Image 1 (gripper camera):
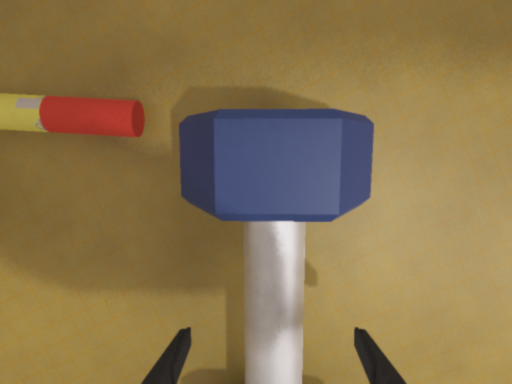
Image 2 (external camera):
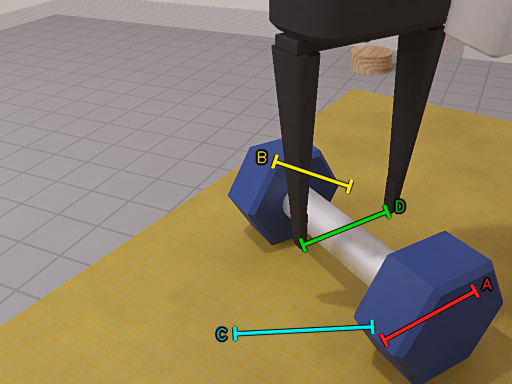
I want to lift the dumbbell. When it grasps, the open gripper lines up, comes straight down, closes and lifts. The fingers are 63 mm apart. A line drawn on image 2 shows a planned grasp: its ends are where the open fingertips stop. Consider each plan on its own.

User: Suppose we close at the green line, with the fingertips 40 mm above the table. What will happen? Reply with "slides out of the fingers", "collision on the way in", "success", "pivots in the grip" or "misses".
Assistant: slides out of the fingers

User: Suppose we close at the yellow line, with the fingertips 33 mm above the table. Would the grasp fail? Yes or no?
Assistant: Yes
